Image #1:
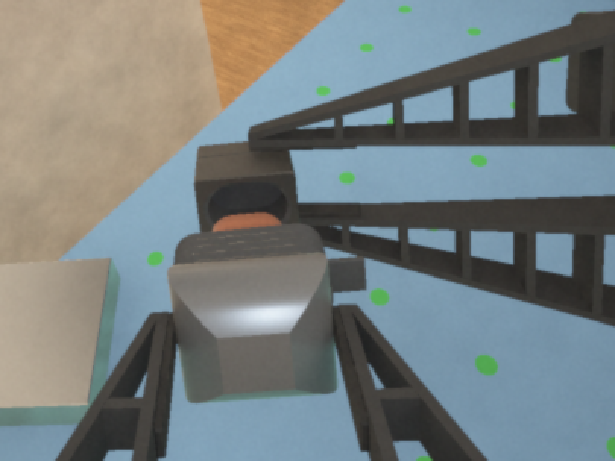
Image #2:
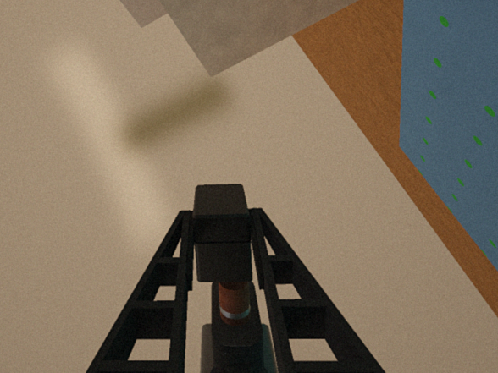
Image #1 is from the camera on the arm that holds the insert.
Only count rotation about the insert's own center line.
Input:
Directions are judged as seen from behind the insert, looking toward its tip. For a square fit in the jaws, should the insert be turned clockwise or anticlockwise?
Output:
clockwise
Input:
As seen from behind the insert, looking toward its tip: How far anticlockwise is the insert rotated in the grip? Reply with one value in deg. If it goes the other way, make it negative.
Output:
2.5
